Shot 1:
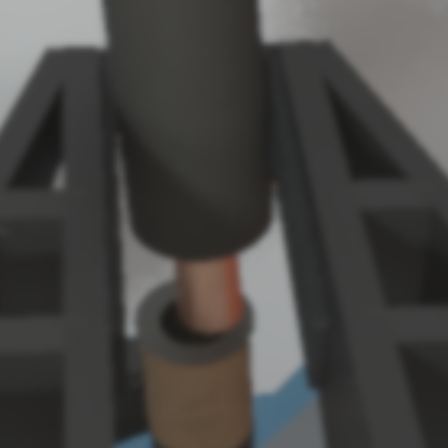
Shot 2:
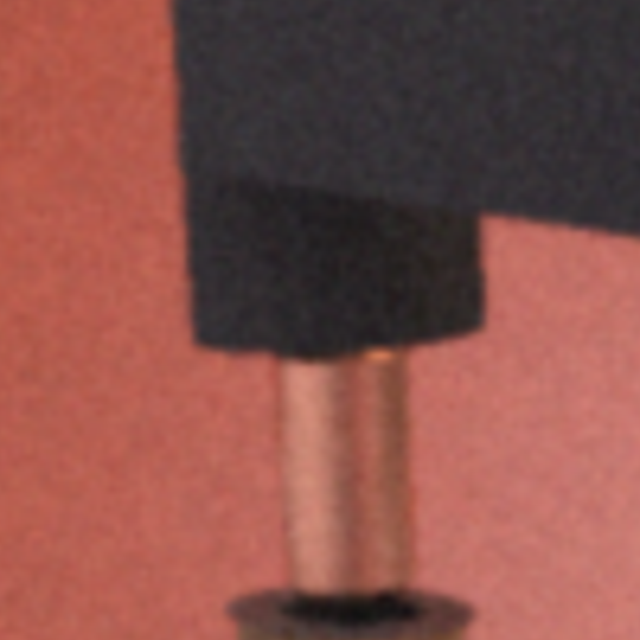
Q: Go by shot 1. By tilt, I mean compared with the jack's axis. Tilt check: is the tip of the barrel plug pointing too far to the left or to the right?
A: right

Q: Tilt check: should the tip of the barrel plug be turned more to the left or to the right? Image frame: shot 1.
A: left

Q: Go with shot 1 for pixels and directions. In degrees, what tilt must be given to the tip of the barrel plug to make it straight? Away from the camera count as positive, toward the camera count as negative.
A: +4°

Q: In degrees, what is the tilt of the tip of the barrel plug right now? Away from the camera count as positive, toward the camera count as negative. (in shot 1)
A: -4°

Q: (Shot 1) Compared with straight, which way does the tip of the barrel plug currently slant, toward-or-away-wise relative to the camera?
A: Toward the camera

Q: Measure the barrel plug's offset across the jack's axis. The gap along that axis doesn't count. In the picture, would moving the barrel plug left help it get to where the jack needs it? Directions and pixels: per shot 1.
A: Yes
